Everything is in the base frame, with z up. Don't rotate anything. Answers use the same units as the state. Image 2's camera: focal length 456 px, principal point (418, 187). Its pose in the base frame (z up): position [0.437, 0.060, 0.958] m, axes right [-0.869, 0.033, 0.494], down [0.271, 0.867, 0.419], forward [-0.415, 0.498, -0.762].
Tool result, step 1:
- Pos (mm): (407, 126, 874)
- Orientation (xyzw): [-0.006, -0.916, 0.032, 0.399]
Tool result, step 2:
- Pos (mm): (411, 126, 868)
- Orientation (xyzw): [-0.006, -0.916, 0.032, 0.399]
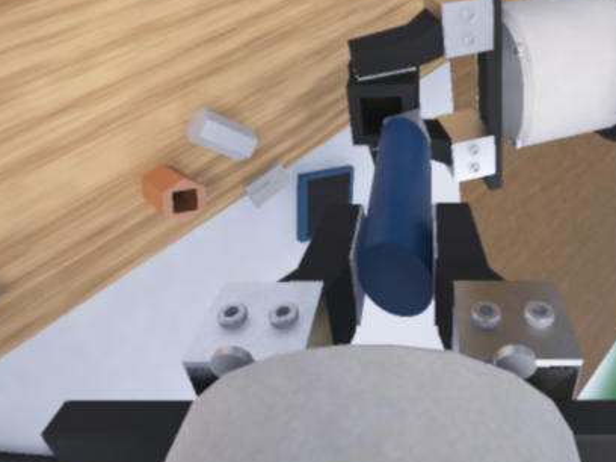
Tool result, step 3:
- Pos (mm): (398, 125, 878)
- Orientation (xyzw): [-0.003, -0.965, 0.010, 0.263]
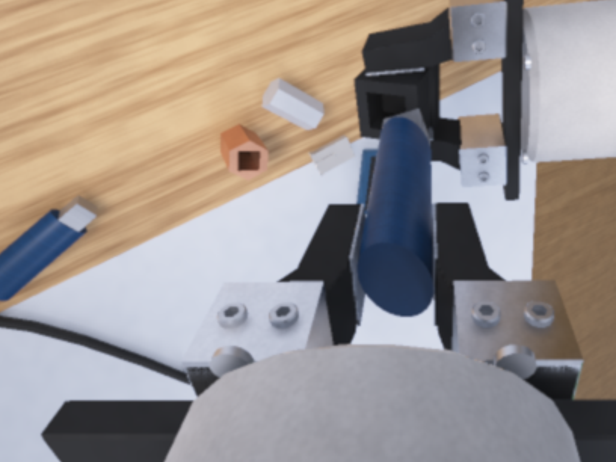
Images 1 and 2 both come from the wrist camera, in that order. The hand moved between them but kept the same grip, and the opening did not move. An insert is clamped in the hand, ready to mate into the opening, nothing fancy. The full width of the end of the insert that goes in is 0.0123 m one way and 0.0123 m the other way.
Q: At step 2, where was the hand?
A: (411, 126, 868)
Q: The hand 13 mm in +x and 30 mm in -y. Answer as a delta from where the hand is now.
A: (13, -30, 0)
